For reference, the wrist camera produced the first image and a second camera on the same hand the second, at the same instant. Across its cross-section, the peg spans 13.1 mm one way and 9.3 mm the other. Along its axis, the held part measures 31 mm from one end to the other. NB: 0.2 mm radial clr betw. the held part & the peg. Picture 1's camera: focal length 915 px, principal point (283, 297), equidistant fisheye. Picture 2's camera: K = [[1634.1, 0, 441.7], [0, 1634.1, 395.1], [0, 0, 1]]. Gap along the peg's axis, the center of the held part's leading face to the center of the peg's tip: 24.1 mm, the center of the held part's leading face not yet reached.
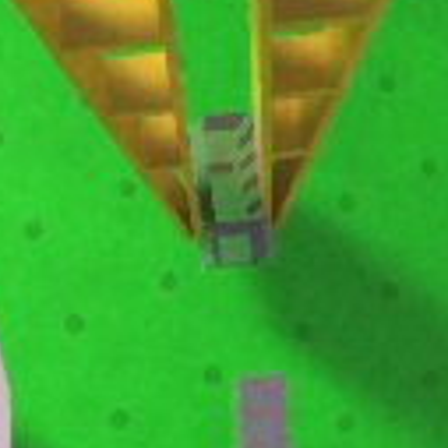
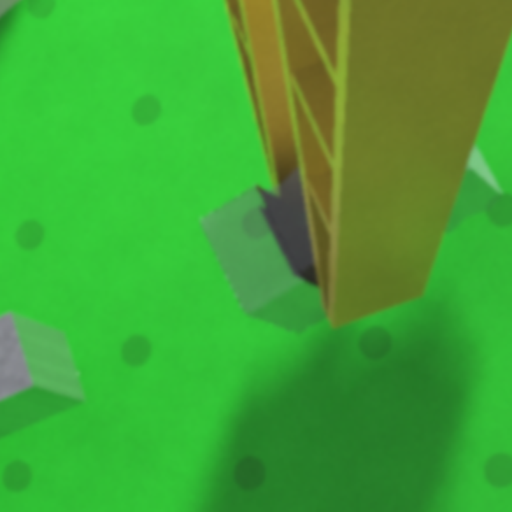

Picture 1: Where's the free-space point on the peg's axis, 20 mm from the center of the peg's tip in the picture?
(253, 277)
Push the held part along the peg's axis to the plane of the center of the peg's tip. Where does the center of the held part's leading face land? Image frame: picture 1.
(241, 377)
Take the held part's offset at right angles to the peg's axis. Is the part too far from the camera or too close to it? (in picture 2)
Too far from the camera, by 8.2 mm.
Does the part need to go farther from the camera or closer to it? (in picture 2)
Closer to the camera, by 8.2 mm.
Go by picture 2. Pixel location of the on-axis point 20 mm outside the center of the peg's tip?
(198, 292)
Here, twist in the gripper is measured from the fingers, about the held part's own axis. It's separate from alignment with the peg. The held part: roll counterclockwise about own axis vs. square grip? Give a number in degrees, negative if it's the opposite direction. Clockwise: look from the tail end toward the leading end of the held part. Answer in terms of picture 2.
11
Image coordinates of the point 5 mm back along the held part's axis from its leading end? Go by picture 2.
(283, 258)
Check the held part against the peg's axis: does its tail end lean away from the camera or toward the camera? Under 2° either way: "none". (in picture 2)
none
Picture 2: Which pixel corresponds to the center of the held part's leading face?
(249, 279)
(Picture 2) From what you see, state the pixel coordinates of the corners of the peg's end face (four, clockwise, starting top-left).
(10, 311), (64, 332), (85, 401), (33, 385)
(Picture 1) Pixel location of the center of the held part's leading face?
(237, 264)
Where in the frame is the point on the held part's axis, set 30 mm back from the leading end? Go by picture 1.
(219, 127)
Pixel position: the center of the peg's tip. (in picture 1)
(256, 376)
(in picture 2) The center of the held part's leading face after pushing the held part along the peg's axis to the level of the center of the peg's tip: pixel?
(76, 355)
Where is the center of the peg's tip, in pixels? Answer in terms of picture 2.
(49, 357)
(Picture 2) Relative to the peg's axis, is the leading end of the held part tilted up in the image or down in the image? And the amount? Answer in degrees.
down, 7°
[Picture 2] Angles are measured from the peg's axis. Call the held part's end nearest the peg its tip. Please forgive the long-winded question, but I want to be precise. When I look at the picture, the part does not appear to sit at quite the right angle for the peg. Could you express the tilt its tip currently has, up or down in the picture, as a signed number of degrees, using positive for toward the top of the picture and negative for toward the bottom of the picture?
-7°
